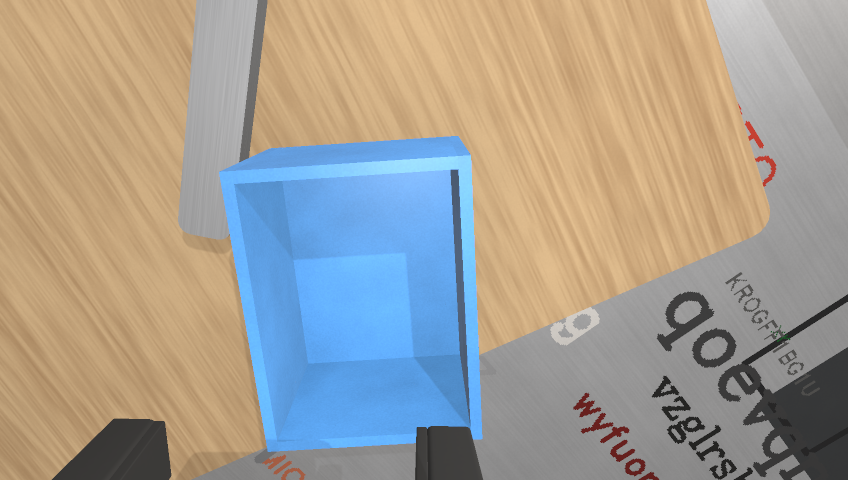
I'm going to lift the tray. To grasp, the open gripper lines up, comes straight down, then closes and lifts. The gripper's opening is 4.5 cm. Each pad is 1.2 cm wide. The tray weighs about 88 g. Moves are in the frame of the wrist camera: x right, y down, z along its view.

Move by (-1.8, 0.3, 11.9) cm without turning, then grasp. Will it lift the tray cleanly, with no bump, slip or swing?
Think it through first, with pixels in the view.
Open fingertips: (264, 342) and (376, 345)
Their height above the table: 2.5 cm
Way in: clear.
The fingers overlap it by 3.4 cm from their tips.
Width at the pads: 0.5 cm
Once gripped, the pads press on it head-on.
Weight: about 88 g
Center of mass: (370, 278), 4.4 cm horizontally from the middle of where it's gripped
The pads can hold that.
Answer: Yes

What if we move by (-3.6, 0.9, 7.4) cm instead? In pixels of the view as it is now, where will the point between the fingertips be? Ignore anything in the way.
(236, 387)

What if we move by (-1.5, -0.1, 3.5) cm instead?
(268, 393)

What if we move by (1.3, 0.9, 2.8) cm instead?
(377, 444)

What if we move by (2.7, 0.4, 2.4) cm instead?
(434, 426)

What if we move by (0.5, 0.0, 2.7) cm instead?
(344, 405)

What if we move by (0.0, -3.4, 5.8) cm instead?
(341, 256)

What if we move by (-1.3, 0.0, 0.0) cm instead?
(222, 450)
